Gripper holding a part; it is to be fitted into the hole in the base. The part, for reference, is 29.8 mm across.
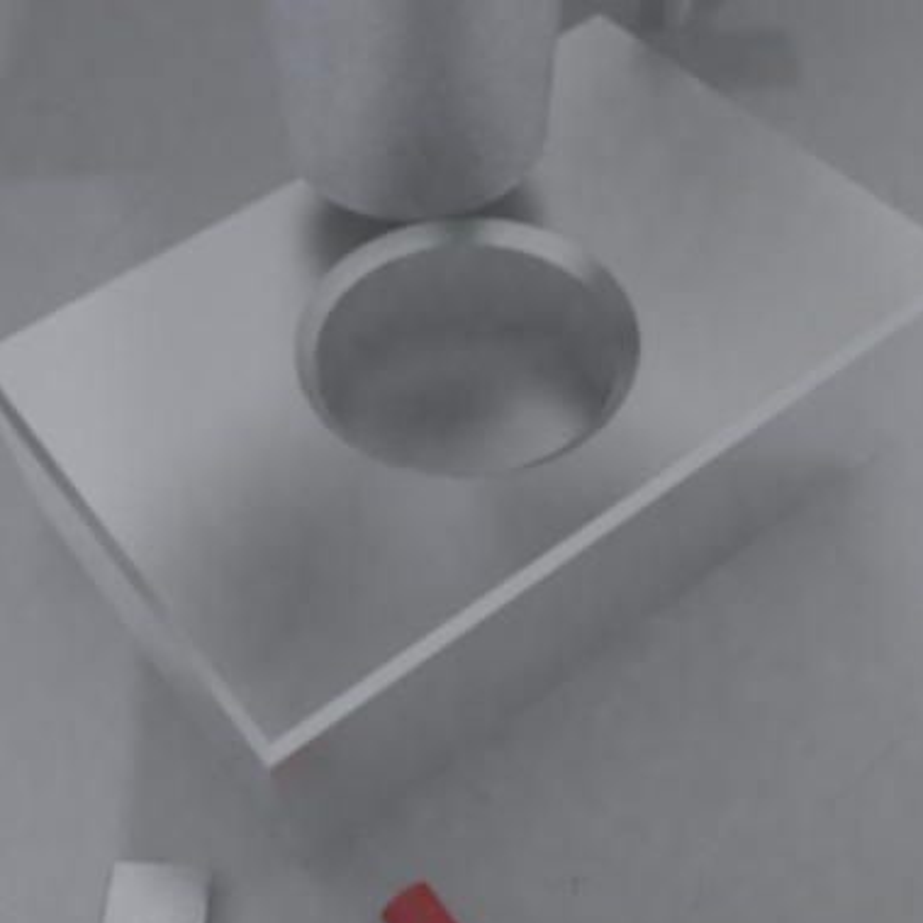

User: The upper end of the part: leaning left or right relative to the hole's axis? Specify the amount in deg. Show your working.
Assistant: Tip at (415, 136)
10 mm back along its center line: (414, 61)
If it were straight, that would be at (412, 58)
The difference has a component of 1.9 px right
At about 9.4 px/mm, that's 1.9 / 9.4 = 0.2 mm
Its upper end leans asin(0.2 / 10) = 1° that way, so its tip points left
Final answer: Right, 1°
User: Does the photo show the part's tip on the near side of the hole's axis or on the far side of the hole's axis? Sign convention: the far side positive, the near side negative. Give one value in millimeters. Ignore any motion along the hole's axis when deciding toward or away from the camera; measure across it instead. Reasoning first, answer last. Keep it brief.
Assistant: Tip at (415, 136), hole at (465, 338)
Gap along the axis ≈ 5.4 mm
Pushed straight in, it lands at (416, 175)
Its miss has a component of 164.7 px to the far side
Scale that way ≈ 6.37 px/mm
Offset = 164.7 / 6.37 = 25.9 mm
Final answer: 25.9
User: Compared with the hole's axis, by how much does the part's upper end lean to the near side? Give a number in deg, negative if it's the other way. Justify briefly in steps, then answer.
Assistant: If it were straight, the part would be seen about 52° from end-on
It's seen about 49° from end-on
Its upper end leans 52 - 49 = 3° to the near side, so its tip points to the far side
Final answer: 3
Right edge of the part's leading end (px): (528, 133)
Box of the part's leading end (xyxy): [302, 60, 528, 220]
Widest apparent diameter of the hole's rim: 308 px
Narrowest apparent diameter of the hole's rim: 230 px
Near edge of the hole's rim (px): (469, 461)
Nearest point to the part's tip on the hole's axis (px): (465, 301)
